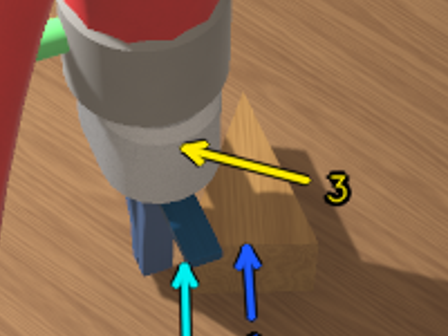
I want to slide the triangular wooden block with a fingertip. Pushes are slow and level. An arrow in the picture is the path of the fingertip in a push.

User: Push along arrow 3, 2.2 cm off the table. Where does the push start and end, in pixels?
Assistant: From (306, 180) to (185, 148)

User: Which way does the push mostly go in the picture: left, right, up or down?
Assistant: left

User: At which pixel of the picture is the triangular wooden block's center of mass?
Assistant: (247, 216)

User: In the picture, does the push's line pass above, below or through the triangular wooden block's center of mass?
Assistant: Above it

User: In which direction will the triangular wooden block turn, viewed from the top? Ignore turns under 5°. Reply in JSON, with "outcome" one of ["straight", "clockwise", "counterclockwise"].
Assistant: {"outcome": "counterclockwise"}
